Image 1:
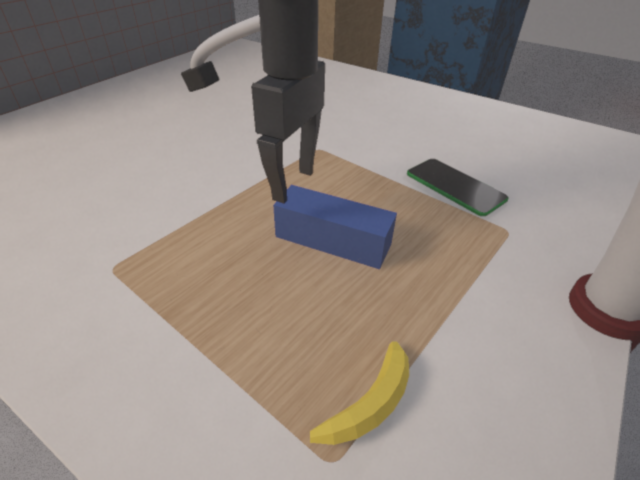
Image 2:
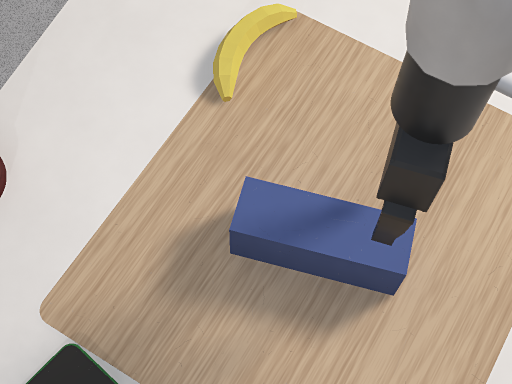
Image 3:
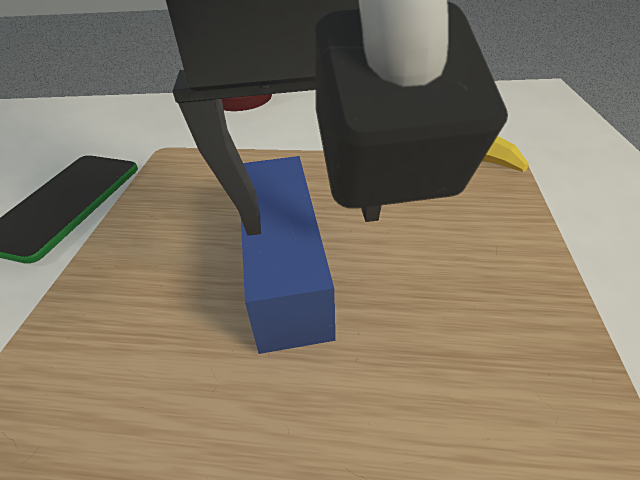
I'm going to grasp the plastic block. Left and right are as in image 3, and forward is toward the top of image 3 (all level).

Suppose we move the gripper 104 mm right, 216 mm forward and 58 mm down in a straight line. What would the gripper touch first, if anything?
Nothing
